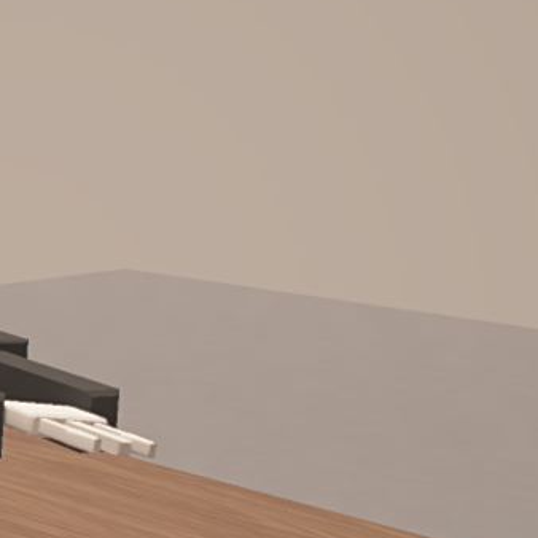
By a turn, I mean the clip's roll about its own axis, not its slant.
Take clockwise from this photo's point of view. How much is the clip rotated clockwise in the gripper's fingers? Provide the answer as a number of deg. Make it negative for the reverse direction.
+7
